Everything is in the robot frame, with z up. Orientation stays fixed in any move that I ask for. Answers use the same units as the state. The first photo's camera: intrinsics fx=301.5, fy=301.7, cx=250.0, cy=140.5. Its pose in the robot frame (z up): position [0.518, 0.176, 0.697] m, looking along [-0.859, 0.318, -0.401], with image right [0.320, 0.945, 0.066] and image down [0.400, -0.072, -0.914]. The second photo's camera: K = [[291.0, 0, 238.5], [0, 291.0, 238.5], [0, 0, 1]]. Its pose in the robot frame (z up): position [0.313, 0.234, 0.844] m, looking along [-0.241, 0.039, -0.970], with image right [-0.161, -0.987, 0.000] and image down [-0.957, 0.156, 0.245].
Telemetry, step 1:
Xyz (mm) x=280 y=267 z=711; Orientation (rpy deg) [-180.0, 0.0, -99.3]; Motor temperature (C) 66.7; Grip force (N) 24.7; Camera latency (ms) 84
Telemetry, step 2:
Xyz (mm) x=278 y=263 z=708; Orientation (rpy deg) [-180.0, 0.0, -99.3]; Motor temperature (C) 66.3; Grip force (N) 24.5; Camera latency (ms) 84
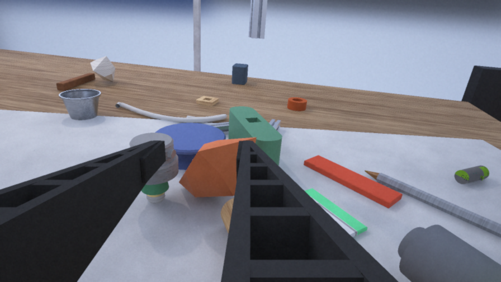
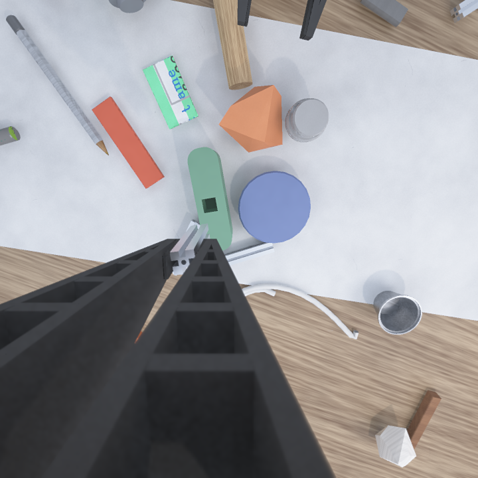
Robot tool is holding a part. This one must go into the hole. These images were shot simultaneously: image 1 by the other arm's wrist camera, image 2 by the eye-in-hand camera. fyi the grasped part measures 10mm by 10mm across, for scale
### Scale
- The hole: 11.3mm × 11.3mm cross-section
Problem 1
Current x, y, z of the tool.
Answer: x=278 y=263 z=708
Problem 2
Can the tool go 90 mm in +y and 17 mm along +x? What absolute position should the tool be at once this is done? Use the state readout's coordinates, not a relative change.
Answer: x=295 y=353 z=708
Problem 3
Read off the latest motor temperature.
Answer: 66.3 C
